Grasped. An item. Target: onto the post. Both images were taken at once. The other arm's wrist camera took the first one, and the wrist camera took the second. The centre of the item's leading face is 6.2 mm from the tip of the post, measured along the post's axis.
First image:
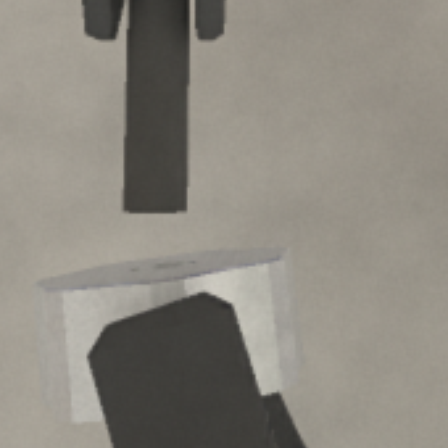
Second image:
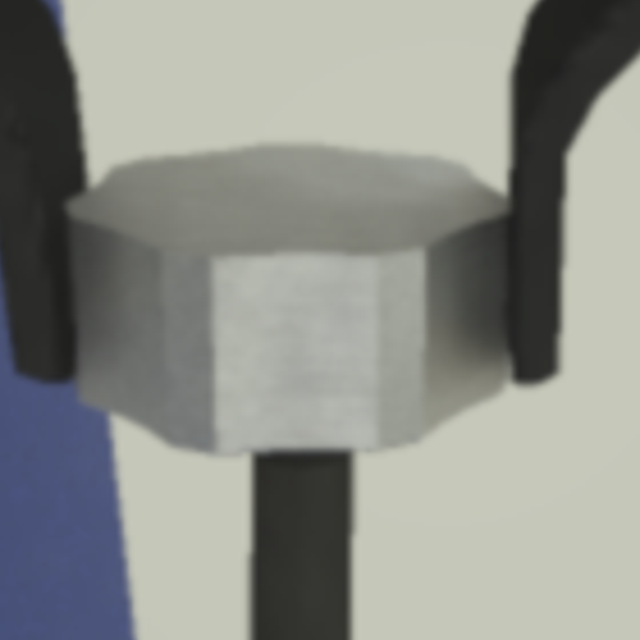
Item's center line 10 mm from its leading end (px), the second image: [292, 240]
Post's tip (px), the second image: [302, 452]
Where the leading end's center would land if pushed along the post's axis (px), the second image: [293, 456]
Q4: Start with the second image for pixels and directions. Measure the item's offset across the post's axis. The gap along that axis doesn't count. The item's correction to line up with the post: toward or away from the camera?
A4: Away
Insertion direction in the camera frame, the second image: [-0.02, 0.98, 0.19]
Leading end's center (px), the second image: [293, 373]
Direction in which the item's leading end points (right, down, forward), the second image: [-0.02, 0.95, 0.31]
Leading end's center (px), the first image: [163, 265]
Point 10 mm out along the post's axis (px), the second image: [303, 318]
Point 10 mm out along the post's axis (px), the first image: [153, 300]
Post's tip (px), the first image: [155, 211]
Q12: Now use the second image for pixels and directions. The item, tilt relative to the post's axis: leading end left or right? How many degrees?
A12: Right, 1 degree
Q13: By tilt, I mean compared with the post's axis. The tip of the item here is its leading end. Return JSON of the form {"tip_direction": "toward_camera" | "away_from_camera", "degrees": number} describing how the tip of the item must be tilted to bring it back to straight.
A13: {"tip_direction": "toward_camera", "degrees": 7}
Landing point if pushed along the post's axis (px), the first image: [164, 211]
